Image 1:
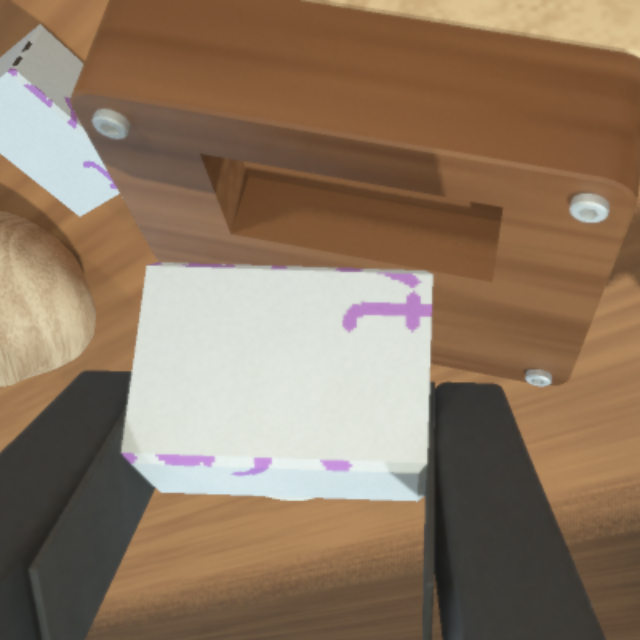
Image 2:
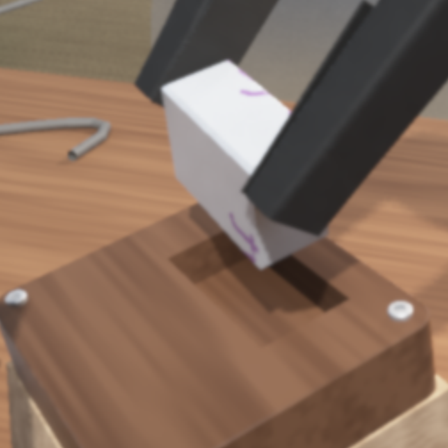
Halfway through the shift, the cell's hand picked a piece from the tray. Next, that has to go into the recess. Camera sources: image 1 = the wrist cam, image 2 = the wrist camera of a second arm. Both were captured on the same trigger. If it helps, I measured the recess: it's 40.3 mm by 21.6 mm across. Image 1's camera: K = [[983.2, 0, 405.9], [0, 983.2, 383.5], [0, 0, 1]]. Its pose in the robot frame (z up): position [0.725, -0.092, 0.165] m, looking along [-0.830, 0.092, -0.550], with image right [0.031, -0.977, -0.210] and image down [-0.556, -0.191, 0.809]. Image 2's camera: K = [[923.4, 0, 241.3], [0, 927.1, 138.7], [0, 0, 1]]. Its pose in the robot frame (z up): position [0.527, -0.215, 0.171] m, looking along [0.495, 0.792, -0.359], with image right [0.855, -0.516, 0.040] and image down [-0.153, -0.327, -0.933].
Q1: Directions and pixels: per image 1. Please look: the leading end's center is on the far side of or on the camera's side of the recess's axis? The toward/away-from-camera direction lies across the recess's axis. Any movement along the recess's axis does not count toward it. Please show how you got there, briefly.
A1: Image 1: leading end at (297, 291), recess at (355, 221)
Image 2: leading end at (249, 207), recess at (253, 277)
Let g be the gap along the axis, d the offset away from image 1's camera, and s the offset to the right in image 1
s ≈ -5.0 mm
In image 1 it looks 10.7 mm out along the axis: 0.88 g + 0.47 d + 0.01 s = 10.7
In image 2 it looks 2.1 mm across the axis (right is positive): -0.97 d + 0.22 s = 2.1
Solving: g = 14.0 mm, d = -3.3 mm
=> camera's side
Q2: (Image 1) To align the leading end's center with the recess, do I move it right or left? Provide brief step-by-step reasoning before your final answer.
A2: Leading end at (297, 291), recess at (355, 221)
Gap along the axis ≈ 13.9 mm
Pushed straight in, it lands at (322, 200)
Its miss has a component of 36.9 px left
Scale that way ≈ 7.32 px/mm
Offset = 36.9 / 7.32 = 5.0 mm
=> right
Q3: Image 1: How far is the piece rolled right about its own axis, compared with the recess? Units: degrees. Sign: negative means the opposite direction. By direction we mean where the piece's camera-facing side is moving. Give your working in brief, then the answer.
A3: Across its leading end, its midline runs from (170, 287) to (424, 295)
Matched to the recess, that would run from (171, 288) to (424, 294)
So it's rolled about 1° right
=> 1
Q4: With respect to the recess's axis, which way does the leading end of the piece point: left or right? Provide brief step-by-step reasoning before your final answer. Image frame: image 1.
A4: Leading end at (297, 291)
20 mm back along its center line: (285, 438)
If it were straight, that would be at (257, 434)
The difference has a component of 28.3 px right
At about 8.12 px/mm, that's 28.3 / 8.12 = 3.5 mm
Its rear end leans asin(3.5 / 20) = 10° that way, so its leading end points left
=> left
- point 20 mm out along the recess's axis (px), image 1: (320, 352)
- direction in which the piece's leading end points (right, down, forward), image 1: [0.04, -0.94, 0.33]
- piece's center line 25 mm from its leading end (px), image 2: (239, 112)
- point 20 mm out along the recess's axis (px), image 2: (237, 199)
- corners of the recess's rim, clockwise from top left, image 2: (167, 258), (246, 219), (350, 298), (261, 348)
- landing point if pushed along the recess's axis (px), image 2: (259, 260)
